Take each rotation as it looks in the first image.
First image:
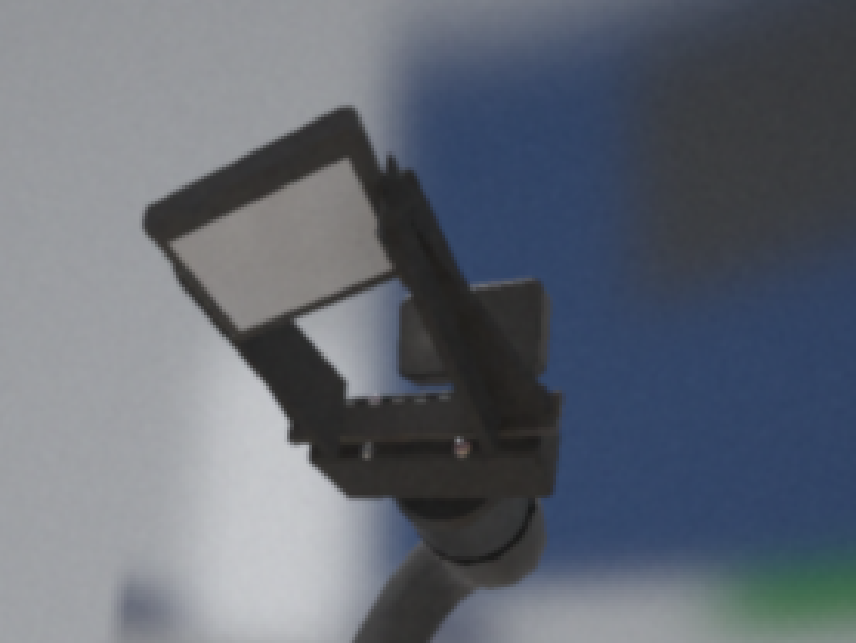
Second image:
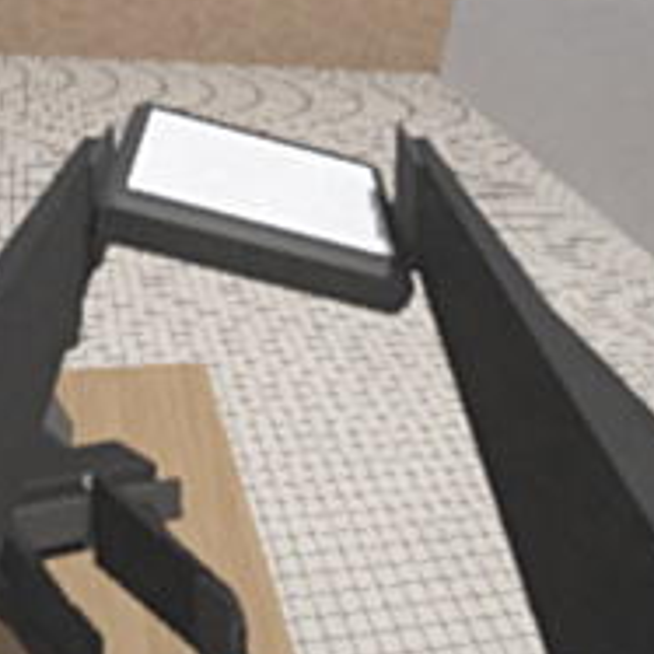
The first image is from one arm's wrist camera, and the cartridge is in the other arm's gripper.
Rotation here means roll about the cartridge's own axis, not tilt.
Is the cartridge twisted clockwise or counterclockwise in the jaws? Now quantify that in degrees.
Counterclockwise, 16°
